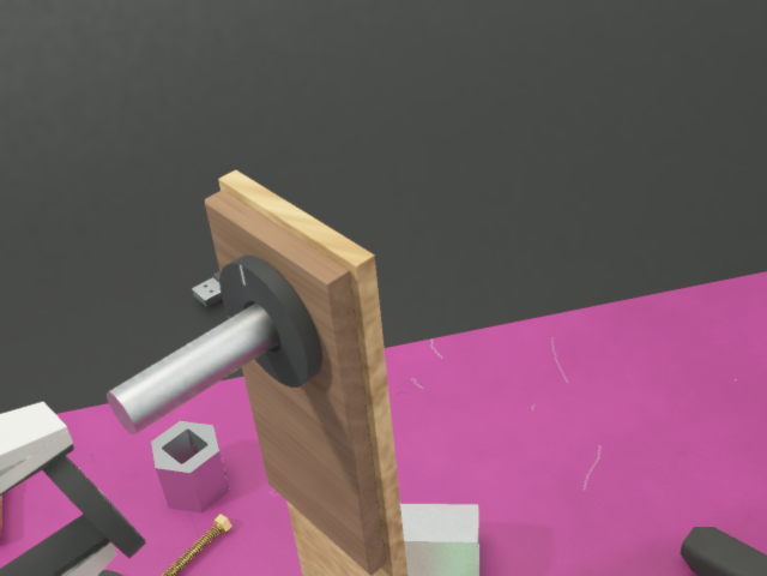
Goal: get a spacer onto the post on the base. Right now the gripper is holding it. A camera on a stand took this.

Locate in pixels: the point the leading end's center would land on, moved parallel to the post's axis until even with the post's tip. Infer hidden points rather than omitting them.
[146, 448]

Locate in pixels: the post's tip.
[120, 413]

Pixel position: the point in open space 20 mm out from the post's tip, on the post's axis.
[27, 471]

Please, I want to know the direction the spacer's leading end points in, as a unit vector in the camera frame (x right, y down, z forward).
[0.69, -0.66, 0.30]

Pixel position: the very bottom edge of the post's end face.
[134, 435]

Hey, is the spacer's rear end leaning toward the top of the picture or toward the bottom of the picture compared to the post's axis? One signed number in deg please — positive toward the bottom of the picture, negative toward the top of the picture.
+11

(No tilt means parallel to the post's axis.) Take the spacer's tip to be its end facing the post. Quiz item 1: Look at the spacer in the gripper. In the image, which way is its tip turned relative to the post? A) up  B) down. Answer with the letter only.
A

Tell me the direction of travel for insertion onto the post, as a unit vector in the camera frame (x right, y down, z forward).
[0.74, -0.47, 0.49]

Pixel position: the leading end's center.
[92, 484]

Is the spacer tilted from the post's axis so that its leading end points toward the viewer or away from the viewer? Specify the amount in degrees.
11° toward

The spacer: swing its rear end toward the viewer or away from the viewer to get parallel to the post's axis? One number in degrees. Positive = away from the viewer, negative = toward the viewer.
-11

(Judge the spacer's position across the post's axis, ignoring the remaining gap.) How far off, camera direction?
2 mm too close to the camera.

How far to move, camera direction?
2 mm away from the camera.

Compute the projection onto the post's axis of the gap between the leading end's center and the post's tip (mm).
12

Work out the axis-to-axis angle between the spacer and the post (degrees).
15
